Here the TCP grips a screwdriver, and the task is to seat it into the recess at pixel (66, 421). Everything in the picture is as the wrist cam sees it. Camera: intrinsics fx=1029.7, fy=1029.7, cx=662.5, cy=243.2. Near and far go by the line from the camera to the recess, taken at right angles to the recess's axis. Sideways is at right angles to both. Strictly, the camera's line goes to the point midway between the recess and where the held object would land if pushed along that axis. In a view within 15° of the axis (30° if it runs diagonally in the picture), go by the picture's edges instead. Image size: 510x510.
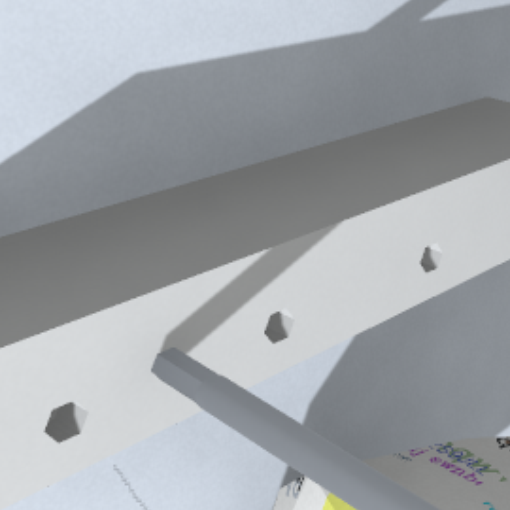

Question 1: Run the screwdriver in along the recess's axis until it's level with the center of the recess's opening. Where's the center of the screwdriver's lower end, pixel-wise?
(159, 359)
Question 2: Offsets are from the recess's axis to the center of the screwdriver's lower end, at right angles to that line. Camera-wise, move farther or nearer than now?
Nearer
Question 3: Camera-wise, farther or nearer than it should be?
Farther
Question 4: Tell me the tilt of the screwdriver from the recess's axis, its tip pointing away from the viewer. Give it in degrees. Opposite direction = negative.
0
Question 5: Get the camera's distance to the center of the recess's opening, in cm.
14.8 cm
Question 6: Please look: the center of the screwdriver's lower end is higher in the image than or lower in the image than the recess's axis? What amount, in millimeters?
11.7 mm higher
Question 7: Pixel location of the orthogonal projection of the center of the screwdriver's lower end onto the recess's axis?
(73, 425)
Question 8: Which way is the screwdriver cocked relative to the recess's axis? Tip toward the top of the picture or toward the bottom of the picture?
Up
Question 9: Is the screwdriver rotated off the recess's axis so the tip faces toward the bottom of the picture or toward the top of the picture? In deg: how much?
4 degrees up
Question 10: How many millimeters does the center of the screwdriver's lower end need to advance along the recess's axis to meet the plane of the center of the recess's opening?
1.4 mm
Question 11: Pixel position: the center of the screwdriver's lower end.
(166, 362)
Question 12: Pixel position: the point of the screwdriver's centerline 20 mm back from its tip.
(262, 423)
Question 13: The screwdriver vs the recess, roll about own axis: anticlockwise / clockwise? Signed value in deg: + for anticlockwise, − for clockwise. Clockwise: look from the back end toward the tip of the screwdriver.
+2
